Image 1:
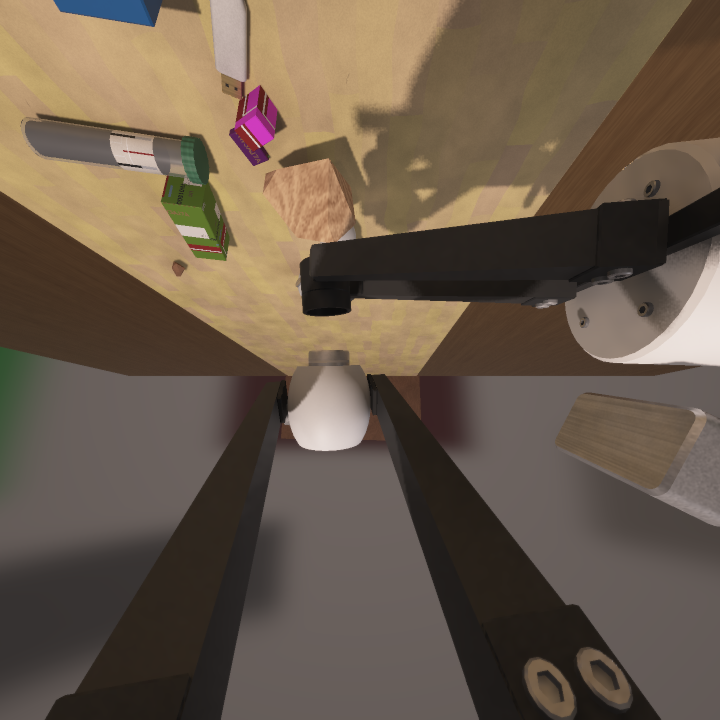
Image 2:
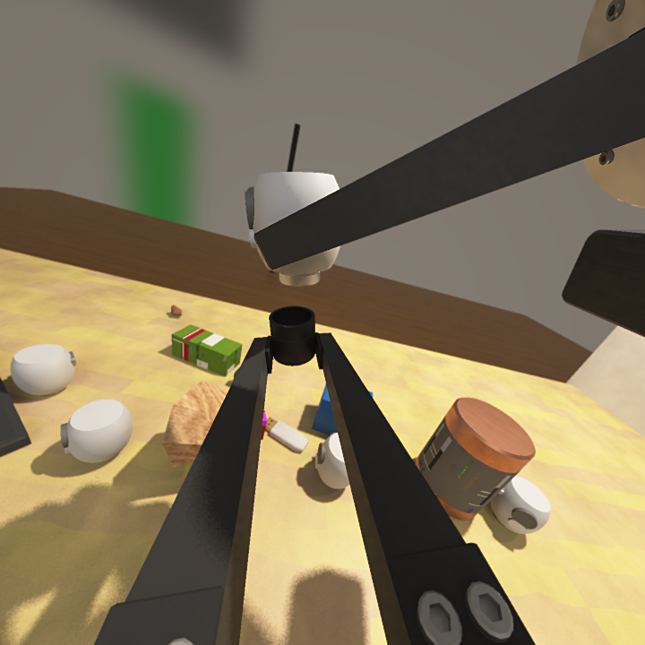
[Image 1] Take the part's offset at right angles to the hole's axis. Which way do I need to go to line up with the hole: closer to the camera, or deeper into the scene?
Deeper into the scene.

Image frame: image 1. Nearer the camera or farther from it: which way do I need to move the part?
Farther from it.

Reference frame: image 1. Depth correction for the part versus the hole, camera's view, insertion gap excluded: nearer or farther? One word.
farther

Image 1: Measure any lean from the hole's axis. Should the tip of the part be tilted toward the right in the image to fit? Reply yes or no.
no

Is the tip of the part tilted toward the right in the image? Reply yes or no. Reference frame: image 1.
yes
